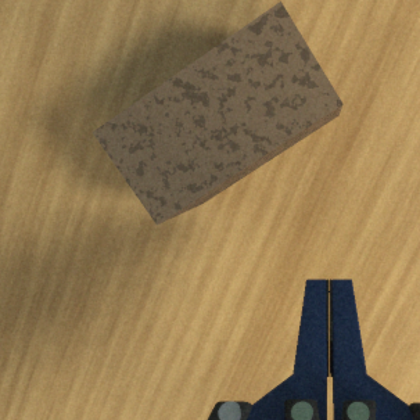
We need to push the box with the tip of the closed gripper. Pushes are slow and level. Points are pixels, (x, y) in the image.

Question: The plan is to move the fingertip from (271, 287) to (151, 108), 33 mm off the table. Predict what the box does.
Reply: It slides, and turns clockwise by about 55° (seen from above).

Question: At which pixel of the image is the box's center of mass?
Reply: (234, 122)

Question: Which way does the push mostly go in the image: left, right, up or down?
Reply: up
